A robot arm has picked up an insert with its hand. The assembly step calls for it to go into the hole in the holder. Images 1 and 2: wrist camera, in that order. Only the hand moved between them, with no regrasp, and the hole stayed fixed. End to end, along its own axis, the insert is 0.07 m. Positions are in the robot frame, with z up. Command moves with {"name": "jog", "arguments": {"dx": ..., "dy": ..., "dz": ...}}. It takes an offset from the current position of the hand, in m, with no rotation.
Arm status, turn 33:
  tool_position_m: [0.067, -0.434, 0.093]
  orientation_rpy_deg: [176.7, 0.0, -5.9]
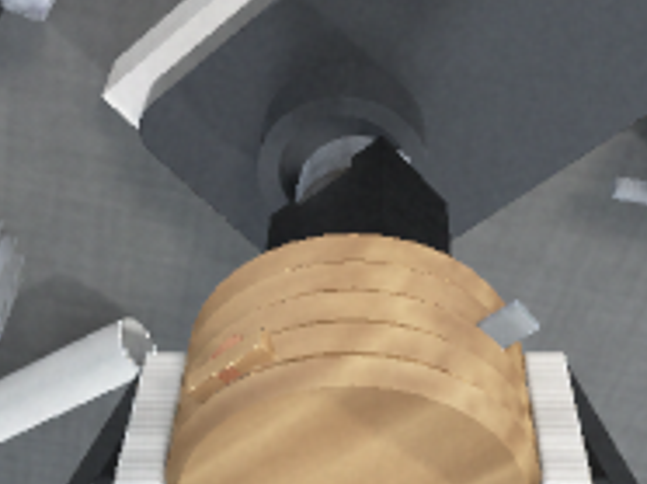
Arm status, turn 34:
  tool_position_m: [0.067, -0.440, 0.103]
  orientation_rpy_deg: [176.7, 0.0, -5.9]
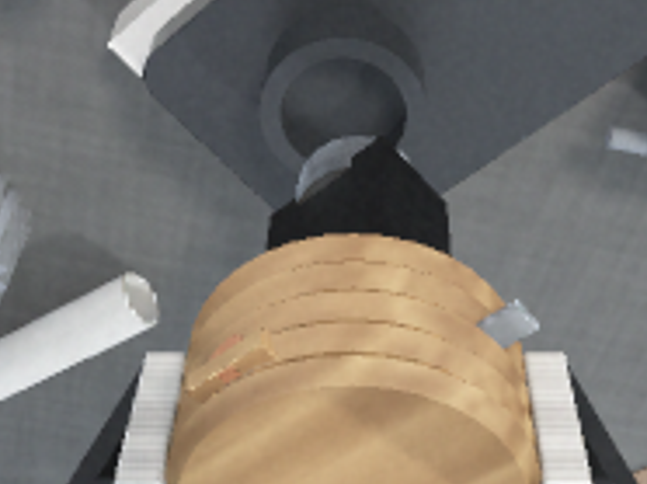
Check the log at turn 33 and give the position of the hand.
[0.067, -0.434, 0.093]
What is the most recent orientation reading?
[176.7, 0.0, -5.9]
